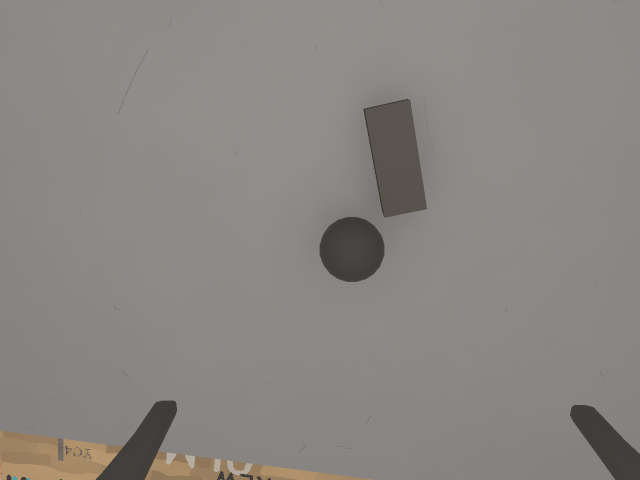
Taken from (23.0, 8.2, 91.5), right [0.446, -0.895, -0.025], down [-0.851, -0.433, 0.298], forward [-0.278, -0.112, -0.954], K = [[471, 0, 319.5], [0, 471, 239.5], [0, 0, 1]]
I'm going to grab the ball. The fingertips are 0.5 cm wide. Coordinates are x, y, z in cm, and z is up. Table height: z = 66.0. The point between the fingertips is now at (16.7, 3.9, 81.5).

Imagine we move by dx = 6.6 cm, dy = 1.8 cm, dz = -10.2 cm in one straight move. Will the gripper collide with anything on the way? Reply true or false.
false

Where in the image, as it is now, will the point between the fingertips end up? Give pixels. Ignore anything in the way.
(390, 113)
